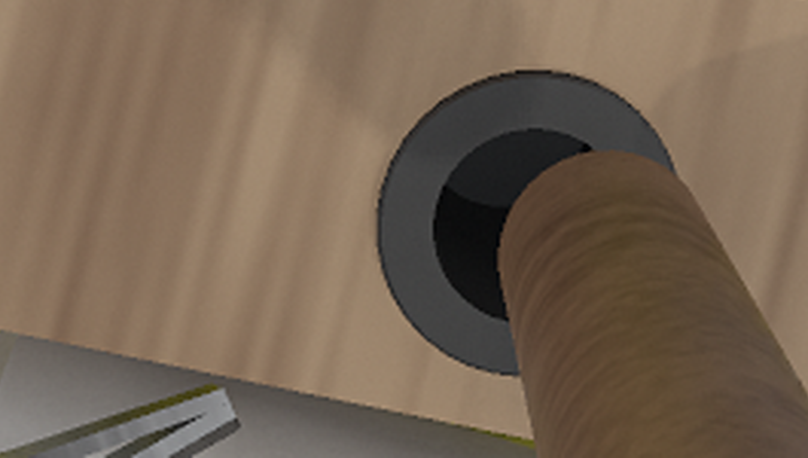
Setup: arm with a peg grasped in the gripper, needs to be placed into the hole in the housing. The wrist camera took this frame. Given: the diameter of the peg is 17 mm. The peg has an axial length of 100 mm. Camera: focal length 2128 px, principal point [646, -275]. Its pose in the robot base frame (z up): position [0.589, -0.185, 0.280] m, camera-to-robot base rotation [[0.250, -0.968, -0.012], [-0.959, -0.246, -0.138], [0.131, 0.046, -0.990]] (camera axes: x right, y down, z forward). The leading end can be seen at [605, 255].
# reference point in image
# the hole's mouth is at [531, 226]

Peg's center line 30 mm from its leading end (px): [656, 389]
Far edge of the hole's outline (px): [562, 317]
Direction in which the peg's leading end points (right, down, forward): [-0.13, -0.05, 0.99]
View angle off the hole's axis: 16.5°
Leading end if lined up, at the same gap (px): [548, 286]
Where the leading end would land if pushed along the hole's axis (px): [583, 198]
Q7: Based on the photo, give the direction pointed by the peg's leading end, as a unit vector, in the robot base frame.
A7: [0.00, 0.00, -1.00]
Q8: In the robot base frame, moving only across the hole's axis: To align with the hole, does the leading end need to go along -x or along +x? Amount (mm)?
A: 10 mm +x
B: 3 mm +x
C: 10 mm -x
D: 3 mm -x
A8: D
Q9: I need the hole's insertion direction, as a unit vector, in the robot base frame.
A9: [0.00, 0.00, -1.00]
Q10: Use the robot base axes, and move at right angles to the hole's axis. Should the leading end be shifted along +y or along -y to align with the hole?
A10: +y
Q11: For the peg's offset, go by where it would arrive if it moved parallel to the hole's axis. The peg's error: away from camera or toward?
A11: Toward the camera.
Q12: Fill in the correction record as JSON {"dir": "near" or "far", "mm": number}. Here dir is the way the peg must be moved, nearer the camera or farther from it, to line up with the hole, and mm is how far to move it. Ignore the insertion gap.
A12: {"dir": "far", "mm": 1}
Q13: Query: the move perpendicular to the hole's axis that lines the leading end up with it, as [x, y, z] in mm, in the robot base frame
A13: [-3.3, 3.8, 0.0]
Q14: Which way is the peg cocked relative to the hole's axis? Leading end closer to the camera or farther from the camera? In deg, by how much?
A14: 0.0°
